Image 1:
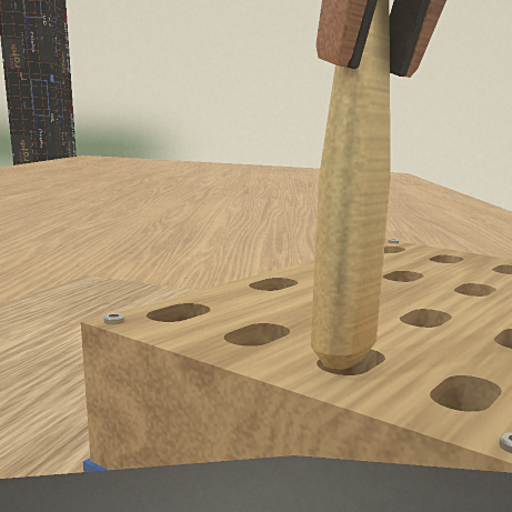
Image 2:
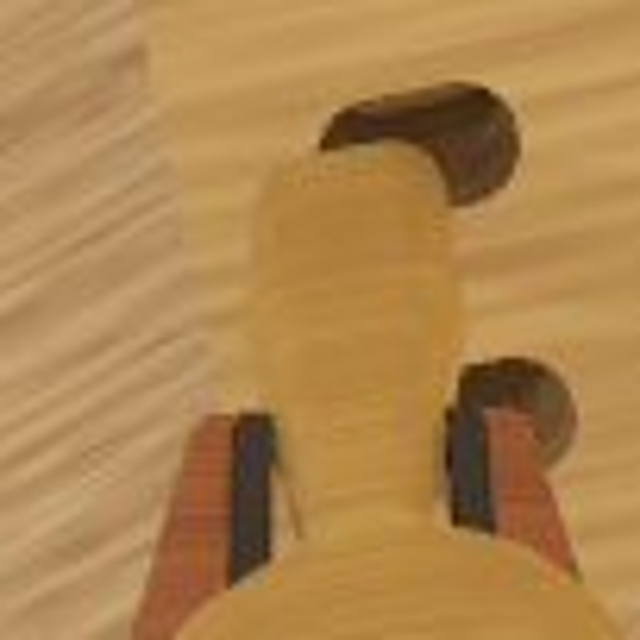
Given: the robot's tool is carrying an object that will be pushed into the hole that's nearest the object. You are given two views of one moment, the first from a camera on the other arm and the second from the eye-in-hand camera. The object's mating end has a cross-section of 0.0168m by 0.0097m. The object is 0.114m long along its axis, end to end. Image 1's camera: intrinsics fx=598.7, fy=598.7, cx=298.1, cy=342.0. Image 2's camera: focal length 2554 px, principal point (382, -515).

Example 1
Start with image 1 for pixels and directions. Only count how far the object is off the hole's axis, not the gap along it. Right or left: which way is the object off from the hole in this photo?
It's off to the left.

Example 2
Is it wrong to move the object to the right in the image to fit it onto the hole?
No

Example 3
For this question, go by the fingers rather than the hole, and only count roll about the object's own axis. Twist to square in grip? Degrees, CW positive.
+9.0°

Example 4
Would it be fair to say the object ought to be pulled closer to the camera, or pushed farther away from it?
pushed

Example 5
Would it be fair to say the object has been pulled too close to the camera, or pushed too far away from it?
pulled
